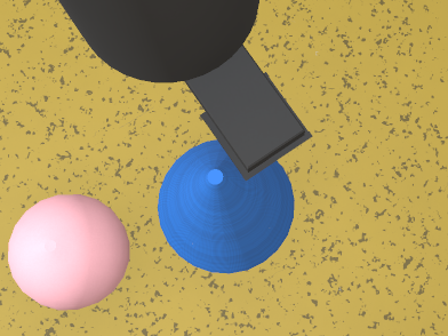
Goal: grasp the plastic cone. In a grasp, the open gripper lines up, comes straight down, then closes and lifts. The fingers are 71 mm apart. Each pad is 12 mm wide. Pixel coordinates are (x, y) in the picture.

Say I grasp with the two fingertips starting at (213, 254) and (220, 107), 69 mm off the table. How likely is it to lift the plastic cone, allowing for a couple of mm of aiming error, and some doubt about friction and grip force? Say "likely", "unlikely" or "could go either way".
could go either way
